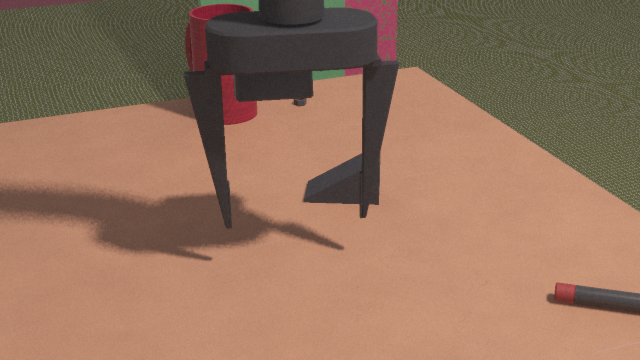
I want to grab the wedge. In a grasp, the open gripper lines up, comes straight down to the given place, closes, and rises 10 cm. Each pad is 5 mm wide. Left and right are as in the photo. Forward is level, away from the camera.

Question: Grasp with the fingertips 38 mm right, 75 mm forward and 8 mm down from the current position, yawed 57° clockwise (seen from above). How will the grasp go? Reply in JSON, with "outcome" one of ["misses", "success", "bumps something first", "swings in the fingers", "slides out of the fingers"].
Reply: {"outcome": "misses"}
